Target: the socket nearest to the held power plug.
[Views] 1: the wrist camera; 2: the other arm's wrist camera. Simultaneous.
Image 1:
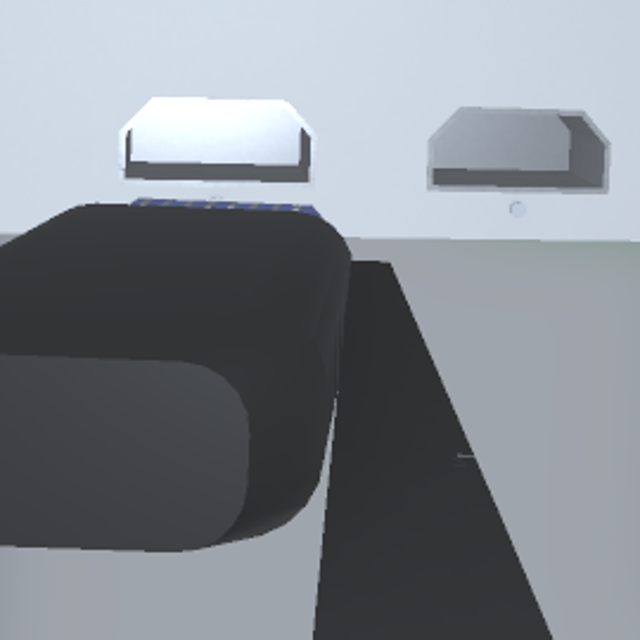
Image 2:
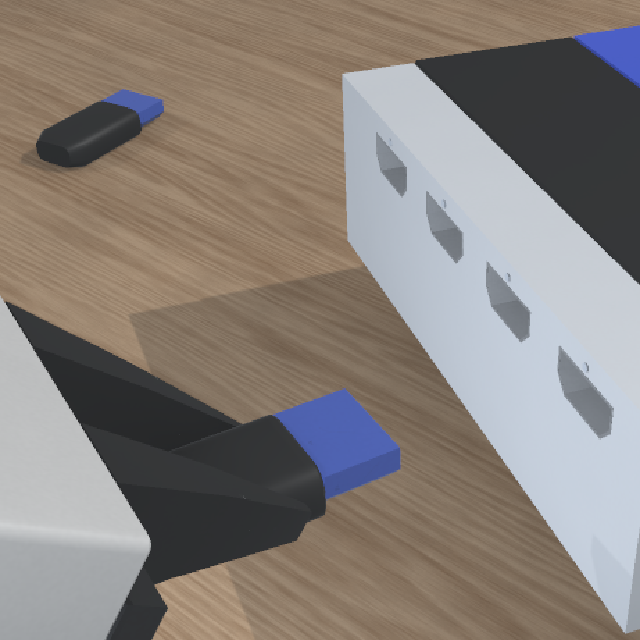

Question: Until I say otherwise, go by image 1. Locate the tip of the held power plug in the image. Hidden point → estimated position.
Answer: (223, 250)
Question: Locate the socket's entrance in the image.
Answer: (219, 143)
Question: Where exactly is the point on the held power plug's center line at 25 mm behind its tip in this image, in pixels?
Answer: (172, 313)
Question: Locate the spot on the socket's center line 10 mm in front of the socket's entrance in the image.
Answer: (221, 153)
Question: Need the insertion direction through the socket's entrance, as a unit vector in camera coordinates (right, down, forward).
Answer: [-0.17, -0.05, 0.98]
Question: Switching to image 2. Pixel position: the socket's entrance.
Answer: (583, 396)
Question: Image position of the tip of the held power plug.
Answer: (373, 434)
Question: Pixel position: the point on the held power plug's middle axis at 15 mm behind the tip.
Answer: (302, 461)
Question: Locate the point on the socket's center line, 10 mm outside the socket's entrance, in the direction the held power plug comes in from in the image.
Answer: (539, 407)
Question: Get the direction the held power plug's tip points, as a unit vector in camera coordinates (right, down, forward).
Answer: [0.86, -0.31, 0.41]
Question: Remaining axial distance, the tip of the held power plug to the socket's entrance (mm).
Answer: 45.2 mm
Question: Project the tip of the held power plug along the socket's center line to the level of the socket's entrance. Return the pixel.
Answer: (585, 382)
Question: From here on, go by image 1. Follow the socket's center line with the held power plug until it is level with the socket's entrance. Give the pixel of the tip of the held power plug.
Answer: (215, 175)
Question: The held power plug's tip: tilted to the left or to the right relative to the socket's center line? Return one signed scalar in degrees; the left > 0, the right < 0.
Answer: -9
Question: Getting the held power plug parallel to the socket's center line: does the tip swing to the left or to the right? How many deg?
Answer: 9° left
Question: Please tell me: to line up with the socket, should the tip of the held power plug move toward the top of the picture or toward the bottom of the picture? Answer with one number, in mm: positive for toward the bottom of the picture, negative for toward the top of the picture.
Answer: -3.8
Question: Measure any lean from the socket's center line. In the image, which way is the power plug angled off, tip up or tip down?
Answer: Tip down
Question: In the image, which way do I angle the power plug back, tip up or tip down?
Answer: Tip up
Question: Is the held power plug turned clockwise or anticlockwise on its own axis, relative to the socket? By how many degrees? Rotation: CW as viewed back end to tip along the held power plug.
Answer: 0°
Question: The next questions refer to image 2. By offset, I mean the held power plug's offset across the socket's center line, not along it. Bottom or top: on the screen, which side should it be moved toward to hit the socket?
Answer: bottom
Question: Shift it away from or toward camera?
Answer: Away
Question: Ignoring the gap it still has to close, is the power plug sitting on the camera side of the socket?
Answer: Yes
